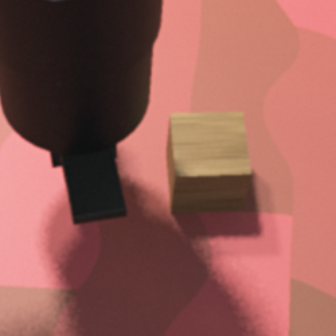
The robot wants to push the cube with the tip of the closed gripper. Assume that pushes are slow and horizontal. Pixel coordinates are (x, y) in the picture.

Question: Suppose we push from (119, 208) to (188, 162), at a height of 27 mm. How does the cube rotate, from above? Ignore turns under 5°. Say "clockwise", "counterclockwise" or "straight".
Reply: counterclockwise
